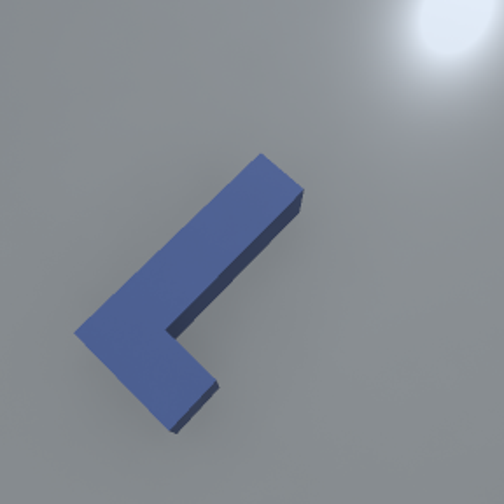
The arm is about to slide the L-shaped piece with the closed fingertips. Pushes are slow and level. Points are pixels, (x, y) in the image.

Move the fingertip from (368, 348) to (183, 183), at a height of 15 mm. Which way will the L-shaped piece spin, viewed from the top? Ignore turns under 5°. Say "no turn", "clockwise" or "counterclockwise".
counterclockwise
